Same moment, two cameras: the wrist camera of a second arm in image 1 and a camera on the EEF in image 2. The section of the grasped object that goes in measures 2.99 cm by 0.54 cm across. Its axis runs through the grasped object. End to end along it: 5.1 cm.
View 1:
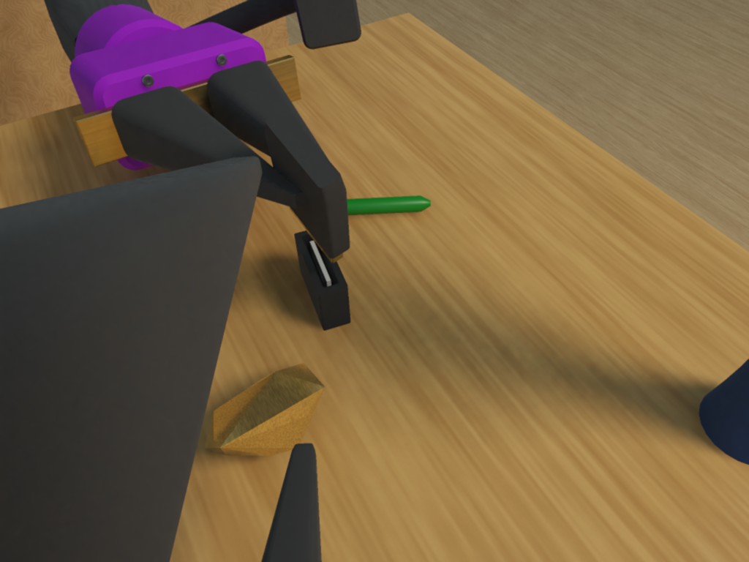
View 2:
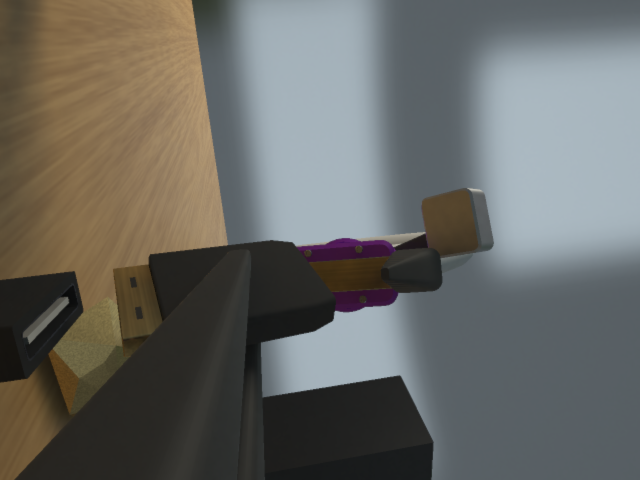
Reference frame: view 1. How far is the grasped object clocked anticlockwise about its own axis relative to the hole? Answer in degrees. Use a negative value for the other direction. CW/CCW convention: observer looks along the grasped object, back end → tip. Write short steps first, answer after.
Across its tip, its midline runs from [310, 235] to [322, 228]
Matched to the hole, that would run from [309, 234] to [323, 230]
So it's rolled about 16° anticlockwise
=> 16
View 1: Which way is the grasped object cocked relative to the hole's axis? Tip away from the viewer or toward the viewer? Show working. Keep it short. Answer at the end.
If it were straight, the grasped object would be seen about 47° from end-on
It's seen about 31° from end-on
Its back end leans 47 - 31 = 16° toward the viewer, so its tip points away from the viewer
=> away
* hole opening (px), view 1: [319, 258]
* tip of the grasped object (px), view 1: [316, 232]
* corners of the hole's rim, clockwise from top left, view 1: [302, 236], [316, 232], [338, 283], [323, 287]
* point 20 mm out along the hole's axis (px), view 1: [314, 221]
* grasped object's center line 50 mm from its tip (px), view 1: [302, 149]
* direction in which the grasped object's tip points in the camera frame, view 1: [0.00, 0.43, 0.90]
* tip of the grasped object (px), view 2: [117, 309]
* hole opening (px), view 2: [53, 317]
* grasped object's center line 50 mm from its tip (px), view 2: [308, 279]
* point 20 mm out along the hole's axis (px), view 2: [141, 306]
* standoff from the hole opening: 14.5 mm
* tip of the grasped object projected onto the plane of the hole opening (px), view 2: [53, 317]
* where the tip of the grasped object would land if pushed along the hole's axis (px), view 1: [319, 258]
